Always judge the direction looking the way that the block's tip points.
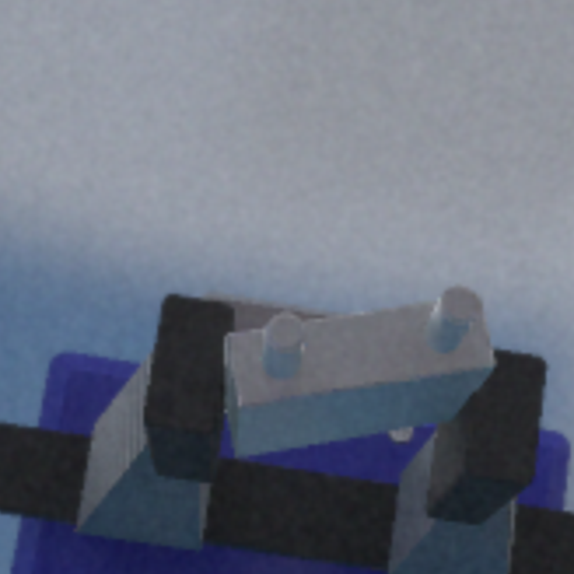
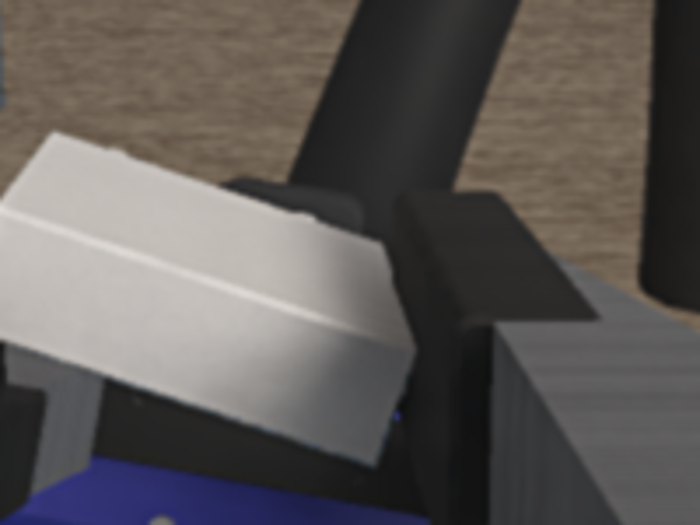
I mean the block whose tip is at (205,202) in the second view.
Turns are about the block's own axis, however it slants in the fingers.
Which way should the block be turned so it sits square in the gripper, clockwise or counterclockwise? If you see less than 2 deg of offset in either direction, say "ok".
Counterclockwise
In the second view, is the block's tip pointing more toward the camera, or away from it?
Away
